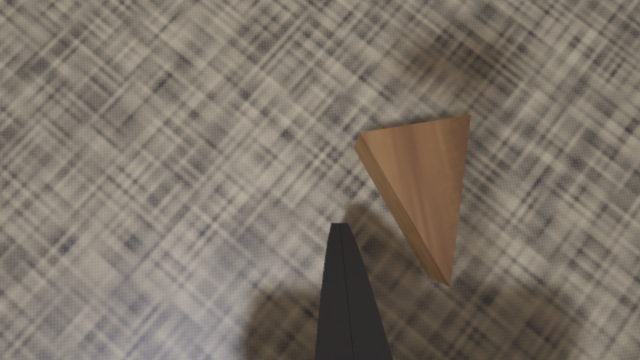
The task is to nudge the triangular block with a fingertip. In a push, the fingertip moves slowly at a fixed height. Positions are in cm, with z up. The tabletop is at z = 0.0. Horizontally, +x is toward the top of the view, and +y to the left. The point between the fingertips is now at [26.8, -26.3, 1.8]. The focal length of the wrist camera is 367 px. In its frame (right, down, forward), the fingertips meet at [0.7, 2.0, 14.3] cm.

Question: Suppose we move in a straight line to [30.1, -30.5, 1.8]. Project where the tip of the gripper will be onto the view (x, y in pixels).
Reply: [441, 147]

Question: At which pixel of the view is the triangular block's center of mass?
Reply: [417, 180]

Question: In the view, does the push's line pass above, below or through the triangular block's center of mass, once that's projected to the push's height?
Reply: Above it

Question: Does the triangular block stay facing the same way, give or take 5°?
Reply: No.
